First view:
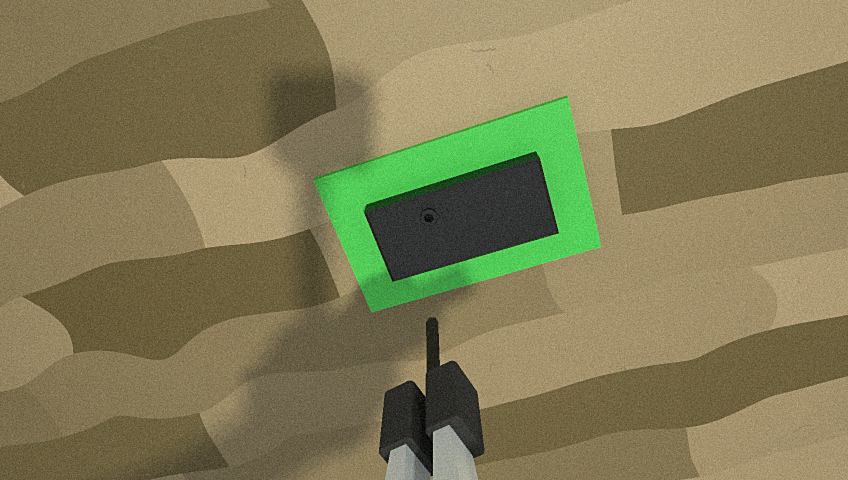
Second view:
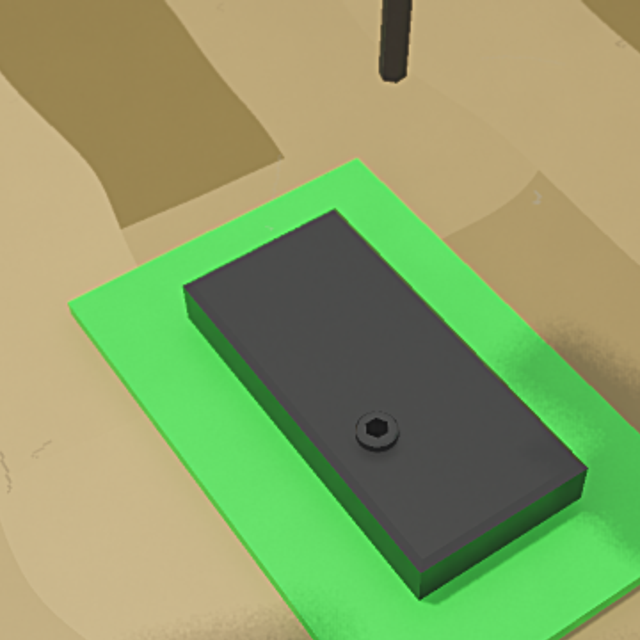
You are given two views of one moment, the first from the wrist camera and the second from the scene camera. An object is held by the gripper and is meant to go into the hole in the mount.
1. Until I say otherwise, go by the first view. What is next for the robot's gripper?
Tilt the object's rear end 3° nearer to the camera, pivoting on its tip. Twist it 12° clockwise, as seen from its rear end. Move the object 0.9 mm to the left and 2.3 mm nearer to the camera. Then push it straight in.
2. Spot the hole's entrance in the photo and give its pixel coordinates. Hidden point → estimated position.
(428, 218)
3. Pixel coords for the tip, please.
(432, 321)
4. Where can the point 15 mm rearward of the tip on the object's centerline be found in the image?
(432, 349)
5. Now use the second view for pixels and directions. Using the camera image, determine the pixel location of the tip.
(392, 75)
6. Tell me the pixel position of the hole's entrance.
(377, 427)
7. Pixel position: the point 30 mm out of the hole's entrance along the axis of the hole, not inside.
(377, 329)
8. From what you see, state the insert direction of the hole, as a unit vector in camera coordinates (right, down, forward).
[0.03, 0.58, 0.81]
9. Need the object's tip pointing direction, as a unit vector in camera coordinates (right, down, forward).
[-0.01, 0.59, 0.81]
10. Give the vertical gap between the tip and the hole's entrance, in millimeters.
84.6
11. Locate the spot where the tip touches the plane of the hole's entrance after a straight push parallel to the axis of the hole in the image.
(386, 421)
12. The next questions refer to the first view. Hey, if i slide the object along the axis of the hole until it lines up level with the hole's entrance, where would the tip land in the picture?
(430, 222)
